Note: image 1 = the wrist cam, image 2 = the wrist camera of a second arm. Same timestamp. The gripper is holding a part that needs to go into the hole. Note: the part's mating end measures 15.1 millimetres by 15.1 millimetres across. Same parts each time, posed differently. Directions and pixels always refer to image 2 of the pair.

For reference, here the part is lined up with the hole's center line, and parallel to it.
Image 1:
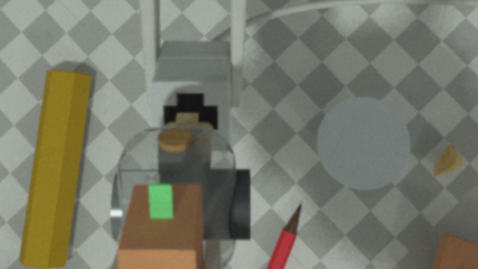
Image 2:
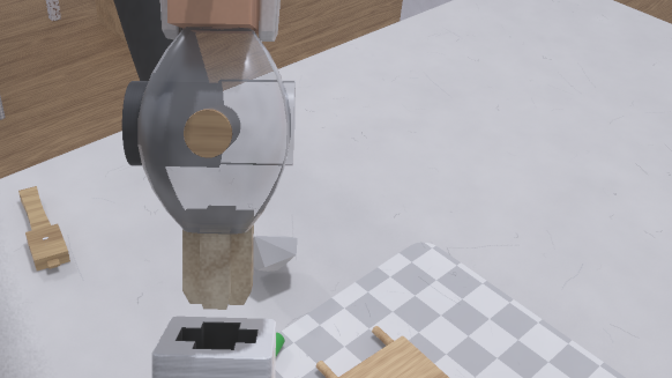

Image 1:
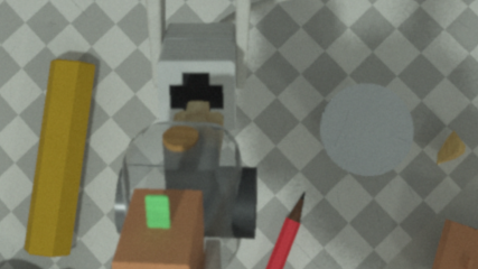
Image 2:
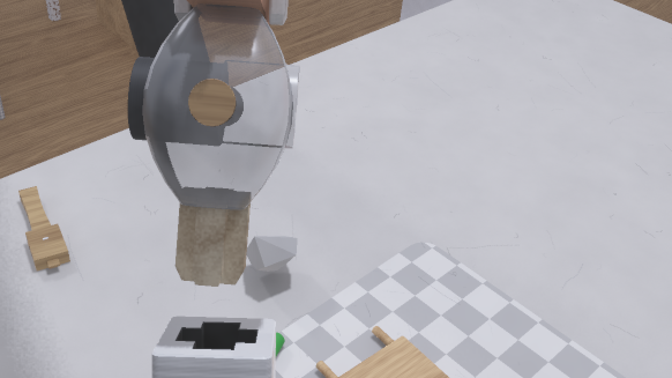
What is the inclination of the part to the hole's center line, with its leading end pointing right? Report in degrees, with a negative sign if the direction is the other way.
-4
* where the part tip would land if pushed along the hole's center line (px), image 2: x=209, y=333
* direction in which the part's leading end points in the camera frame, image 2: [-0.08, 1.00, 0.05]

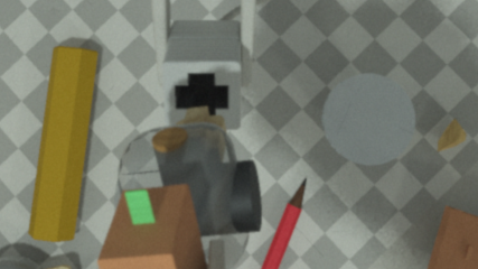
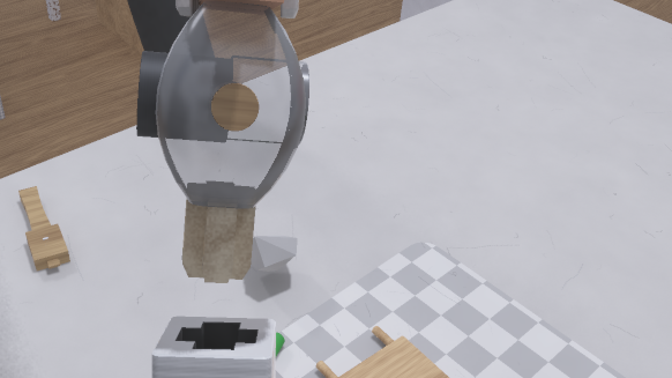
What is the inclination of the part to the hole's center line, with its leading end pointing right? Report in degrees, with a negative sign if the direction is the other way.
-4
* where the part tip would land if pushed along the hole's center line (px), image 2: x=214, y=331
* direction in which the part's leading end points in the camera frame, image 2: [-0.09, 0.99, 0.12]

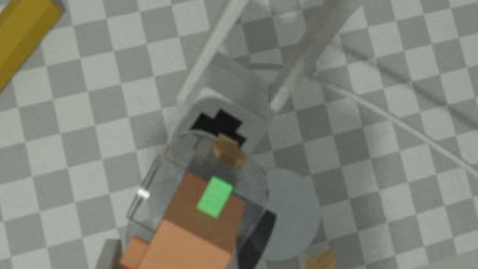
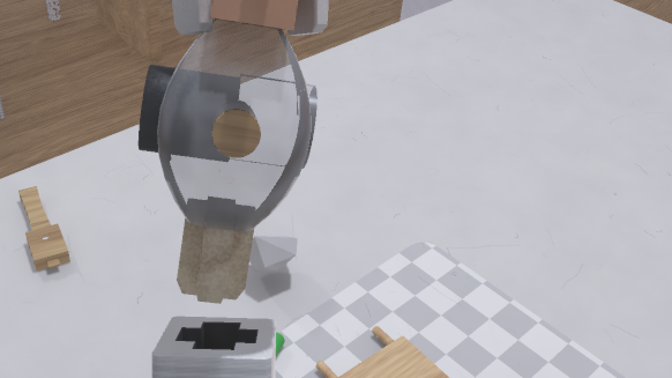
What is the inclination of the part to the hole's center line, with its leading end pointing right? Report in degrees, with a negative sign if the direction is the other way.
-7
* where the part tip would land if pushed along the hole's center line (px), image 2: x=209, y=334
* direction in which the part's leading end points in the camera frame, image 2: [-0.15, 0.97, 0.17]

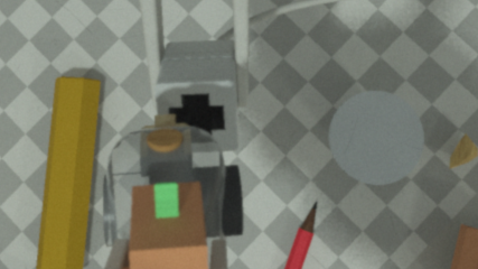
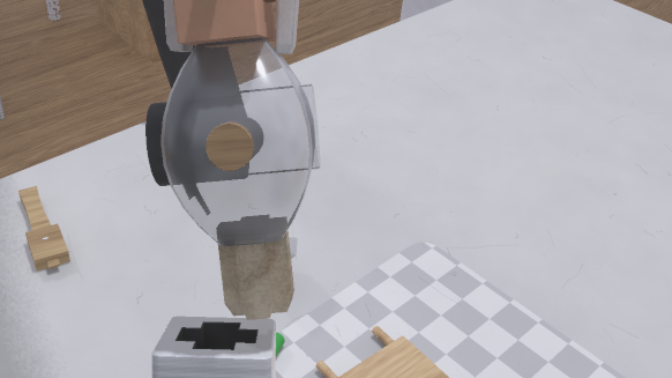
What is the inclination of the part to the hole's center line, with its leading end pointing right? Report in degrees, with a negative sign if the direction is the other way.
7
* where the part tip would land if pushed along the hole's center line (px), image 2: x=261, y=334
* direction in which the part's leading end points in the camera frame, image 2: [0.10, 0.99, 0.12]

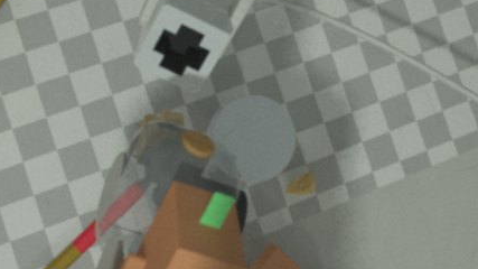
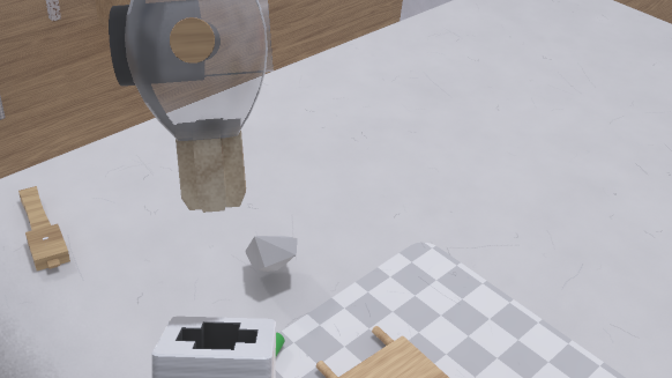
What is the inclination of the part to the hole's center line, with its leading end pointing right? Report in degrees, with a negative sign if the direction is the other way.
6
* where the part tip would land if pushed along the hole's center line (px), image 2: x=214, y=314
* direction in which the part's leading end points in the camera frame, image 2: [0.08, 0.98, 0.16]
